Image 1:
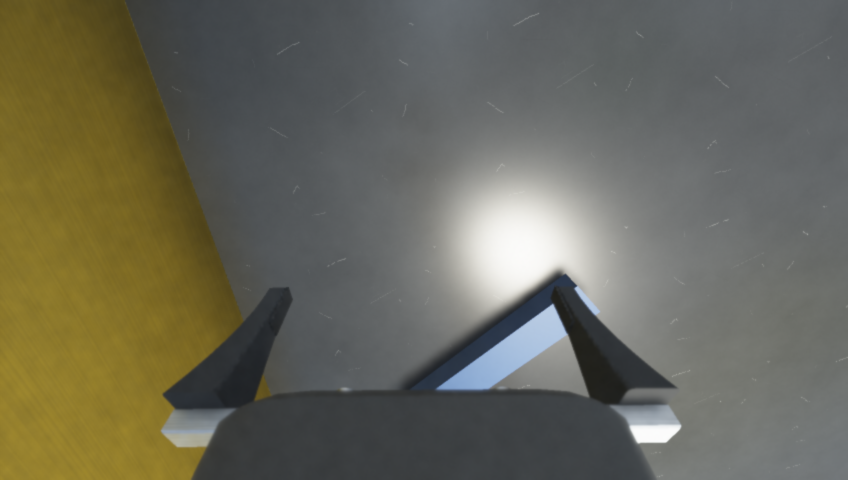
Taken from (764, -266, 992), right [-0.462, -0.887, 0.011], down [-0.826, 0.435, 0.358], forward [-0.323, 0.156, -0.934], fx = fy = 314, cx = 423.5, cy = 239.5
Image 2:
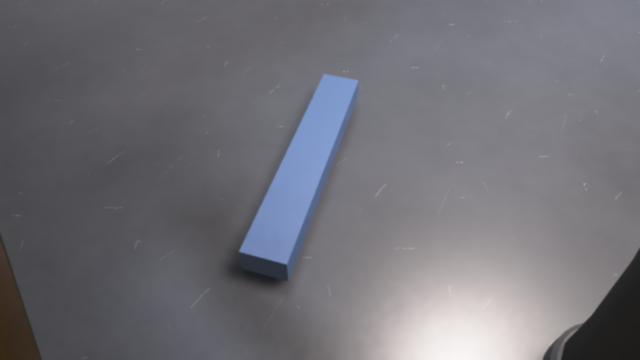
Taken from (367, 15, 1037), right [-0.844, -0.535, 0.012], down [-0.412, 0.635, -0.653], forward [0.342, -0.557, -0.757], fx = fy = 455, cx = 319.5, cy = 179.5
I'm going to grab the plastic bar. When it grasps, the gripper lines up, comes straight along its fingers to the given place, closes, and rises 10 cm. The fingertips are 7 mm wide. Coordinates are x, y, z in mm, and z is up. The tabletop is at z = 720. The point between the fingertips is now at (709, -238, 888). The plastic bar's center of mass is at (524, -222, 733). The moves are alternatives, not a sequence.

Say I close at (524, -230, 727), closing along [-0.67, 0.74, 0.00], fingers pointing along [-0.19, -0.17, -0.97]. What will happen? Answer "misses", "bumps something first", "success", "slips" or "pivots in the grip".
bumps something first

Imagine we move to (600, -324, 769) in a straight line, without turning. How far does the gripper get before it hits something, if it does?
All the way

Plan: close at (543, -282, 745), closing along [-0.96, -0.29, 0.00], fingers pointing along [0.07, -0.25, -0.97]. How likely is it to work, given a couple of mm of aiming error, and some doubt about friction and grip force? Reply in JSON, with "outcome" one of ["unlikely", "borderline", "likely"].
{"outcome": "borderline"}
